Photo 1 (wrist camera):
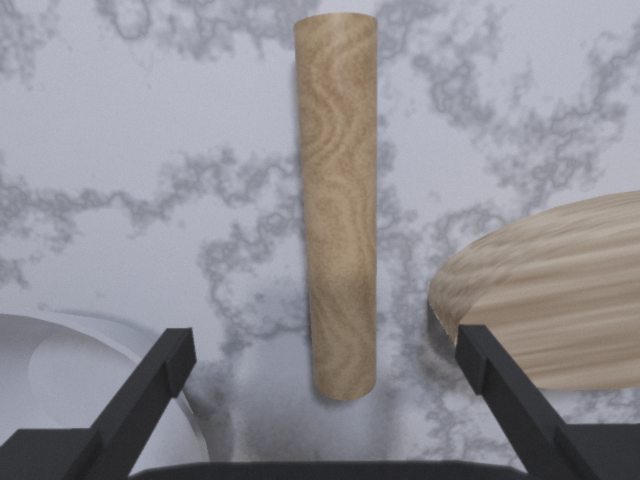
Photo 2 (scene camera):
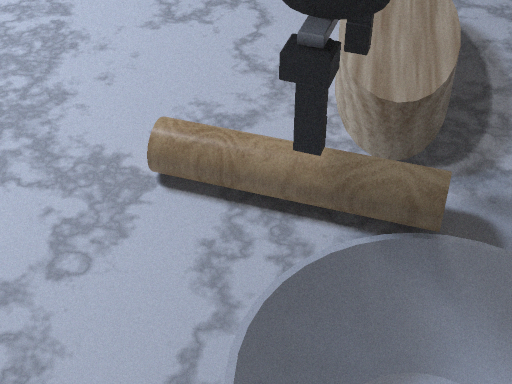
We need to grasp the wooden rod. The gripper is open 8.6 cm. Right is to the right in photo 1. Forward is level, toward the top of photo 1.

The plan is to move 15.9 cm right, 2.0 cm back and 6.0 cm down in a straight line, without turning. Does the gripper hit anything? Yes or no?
Yes
